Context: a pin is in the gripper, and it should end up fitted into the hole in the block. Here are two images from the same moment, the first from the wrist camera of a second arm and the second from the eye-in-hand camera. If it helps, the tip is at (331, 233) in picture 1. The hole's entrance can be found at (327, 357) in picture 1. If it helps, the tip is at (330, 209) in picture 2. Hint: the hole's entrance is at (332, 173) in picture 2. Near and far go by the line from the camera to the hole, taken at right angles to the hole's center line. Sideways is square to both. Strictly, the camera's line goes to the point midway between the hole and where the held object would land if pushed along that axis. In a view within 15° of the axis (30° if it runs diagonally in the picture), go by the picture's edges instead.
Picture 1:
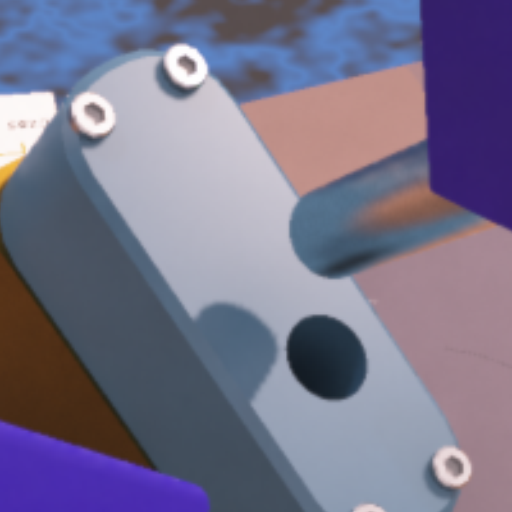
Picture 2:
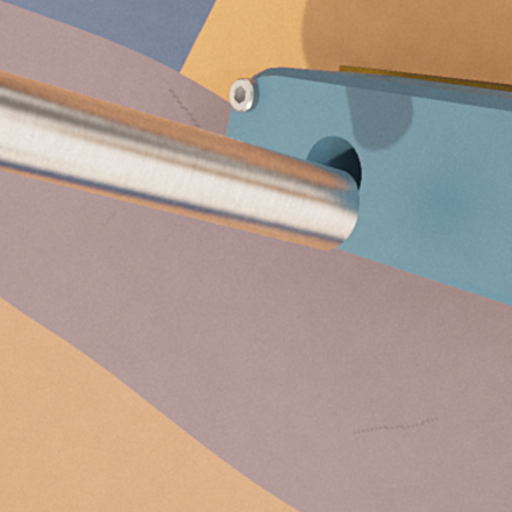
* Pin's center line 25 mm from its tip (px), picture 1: (411, 201)
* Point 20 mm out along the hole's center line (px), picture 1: (395, 301)
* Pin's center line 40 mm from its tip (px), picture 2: (73, 140)
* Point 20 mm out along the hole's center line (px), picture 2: (234, 173)
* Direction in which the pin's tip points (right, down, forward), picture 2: [0.87, 0.24, 0.43]
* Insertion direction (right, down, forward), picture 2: [0.82, 0.02, 0.57]
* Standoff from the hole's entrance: 12 mm
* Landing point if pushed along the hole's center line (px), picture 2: (390, 208)
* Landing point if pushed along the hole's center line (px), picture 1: (291, 270)

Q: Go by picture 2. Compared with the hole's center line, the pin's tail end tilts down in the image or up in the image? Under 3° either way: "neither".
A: Up

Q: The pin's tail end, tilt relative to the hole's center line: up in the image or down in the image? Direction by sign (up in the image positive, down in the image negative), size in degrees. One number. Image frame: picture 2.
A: 13

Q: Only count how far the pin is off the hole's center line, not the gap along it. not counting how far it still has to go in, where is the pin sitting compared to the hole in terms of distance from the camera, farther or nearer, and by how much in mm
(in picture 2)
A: nearer, 11 mm

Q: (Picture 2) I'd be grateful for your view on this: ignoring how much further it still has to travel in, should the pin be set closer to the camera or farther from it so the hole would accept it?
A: farther

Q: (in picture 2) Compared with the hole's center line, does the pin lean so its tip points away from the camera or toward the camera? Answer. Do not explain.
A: Toward

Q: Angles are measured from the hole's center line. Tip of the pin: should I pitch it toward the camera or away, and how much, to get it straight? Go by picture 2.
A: Away, 8°

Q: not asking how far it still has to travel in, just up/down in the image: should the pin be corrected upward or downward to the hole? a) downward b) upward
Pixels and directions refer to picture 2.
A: b

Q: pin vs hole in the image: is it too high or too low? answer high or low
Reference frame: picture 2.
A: low

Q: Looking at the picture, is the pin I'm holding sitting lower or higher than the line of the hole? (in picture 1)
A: higher

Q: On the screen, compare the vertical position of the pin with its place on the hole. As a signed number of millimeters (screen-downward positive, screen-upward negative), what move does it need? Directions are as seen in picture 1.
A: +11 mm
